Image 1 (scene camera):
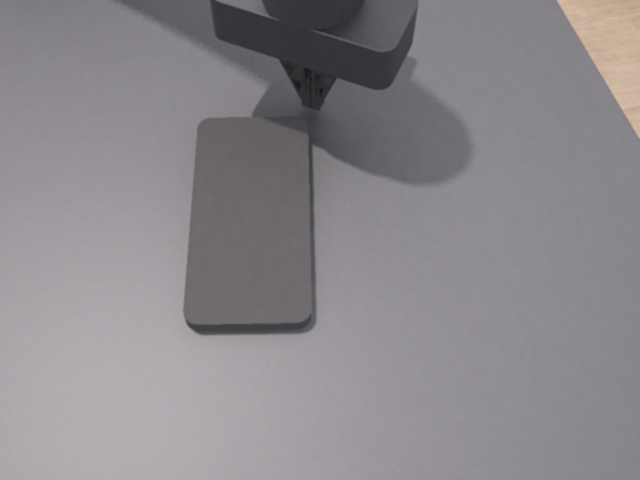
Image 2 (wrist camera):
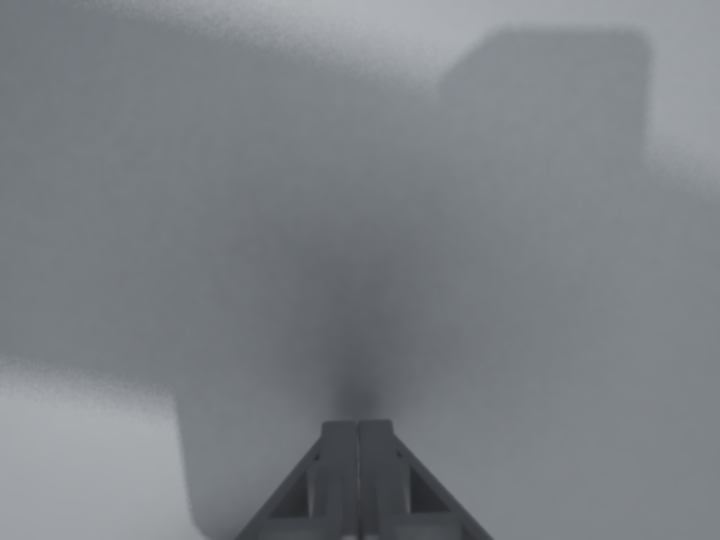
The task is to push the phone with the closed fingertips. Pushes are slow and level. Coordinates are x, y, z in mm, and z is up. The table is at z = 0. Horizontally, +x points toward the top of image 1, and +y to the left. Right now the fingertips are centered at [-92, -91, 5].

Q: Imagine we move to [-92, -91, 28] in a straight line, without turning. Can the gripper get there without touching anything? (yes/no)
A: yes
